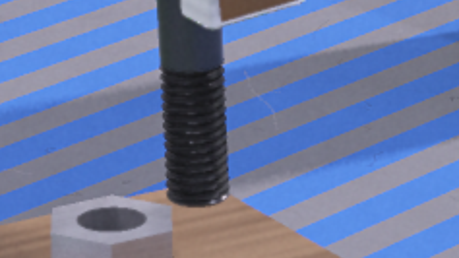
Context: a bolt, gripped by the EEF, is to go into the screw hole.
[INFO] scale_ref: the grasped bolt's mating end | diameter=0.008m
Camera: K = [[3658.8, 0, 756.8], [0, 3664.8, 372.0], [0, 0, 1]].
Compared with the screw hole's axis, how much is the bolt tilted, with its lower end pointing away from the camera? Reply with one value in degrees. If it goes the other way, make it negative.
2
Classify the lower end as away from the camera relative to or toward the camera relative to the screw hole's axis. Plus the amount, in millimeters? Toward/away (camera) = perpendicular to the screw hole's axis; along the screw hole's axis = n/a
away, 3 mm
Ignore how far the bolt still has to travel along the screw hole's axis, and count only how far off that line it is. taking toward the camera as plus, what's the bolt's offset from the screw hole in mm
-3 mm
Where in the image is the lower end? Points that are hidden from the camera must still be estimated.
x=198, y=196
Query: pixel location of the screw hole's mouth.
x=111, y=219
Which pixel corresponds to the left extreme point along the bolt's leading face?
x=167, y=197
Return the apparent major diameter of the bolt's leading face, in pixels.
62 px
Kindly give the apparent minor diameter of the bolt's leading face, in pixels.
24 px
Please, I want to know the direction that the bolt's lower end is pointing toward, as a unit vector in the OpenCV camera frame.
[-0.02, 0.90, 0.43]
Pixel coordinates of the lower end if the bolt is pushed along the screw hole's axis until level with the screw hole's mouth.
x=198, y=209
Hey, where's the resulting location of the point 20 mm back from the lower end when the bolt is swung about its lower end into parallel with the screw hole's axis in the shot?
x=194, y=42
